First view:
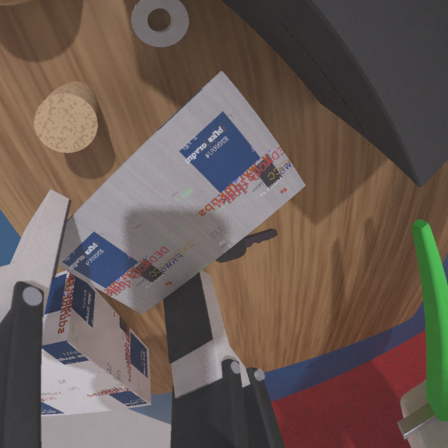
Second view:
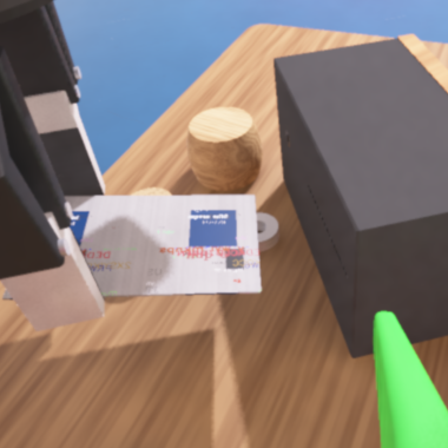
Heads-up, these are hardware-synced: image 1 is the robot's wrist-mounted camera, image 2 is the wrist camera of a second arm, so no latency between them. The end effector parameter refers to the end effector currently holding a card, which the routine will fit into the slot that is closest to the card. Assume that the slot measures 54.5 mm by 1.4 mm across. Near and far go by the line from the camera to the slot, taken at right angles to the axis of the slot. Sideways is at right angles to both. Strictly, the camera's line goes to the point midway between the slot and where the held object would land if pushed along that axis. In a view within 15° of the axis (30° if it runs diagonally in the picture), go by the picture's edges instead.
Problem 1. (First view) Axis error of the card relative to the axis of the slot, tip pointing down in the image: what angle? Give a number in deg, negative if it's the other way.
3
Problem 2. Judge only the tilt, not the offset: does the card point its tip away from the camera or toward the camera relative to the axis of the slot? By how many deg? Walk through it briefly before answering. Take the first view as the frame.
Tip at (271, 133)
50 mm back along its center line: (161, 230)
If it were straight, that would be at (173, 229)
The difference has a component of 11.2 px toward the camera
At about 1.24 px/mm, that's 11.2 / 1.24 = 9.0 mm
Its back end leans asin(9.0 / 50) = 10° that way, so its tip points away from the camera
So: Away, 10°
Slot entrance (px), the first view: (328, 80)
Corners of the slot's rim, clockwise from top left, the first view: (276, 19), (278, 20), (364, 131), (362, 129)
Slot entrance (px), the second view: (326, 228)
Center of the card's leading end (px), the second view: (257, 239)
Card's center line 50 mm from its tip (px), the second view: (124, 241)
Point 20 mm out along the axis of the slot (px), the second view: (276, 238)
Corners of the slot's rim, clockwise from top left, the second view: (309, 186), (347, 274), (347, 277), (309, 188)
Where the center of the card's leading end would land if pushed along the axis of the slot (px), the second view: (325, 225)
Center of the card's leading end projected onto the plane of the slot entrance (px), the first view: (326, 76)
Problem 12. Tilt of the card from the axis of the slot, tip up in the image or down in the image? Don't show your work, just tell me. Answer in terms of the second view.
Down
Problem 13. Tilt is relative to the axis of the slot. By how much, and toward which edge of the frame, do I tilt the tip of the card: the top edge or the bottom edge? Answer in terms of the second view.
11° toward the top edge
